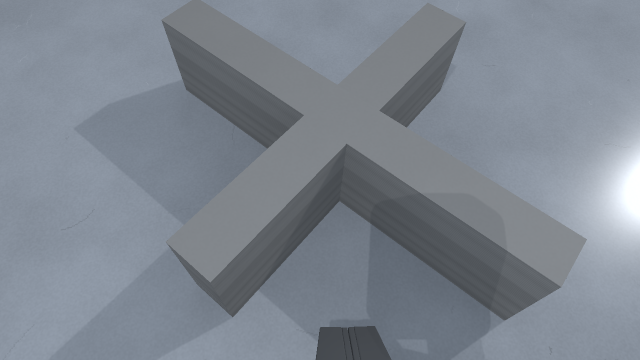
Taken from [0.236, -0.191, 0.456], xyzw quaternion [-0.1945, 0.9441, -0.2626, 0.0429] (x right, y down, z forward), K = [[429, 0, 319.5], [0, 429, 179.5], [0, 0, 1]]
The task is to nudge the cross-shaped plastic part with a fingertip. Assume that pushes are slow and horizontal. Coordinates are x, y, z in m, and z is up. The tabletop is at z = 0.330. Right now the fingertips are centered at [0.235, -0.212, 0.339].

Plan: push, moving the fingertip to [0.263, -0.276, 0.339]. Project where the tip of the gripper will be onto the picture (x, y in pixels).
[336, 134]

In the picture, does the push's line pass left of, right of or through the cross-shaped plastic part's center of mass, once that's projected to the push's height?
Through it

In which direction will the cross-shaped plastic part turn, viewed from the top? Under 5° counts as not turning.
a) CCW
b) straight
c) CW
b
